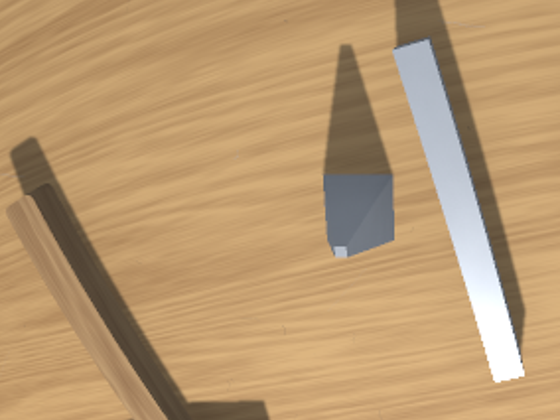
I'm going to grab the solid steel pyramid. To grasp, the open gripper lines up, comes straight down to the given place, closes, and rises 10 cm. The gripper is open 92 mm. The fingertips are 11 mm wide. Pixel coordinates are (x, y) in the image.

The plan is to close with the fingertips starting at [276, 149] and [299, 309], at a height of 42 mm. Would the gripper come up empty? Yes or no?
Yes
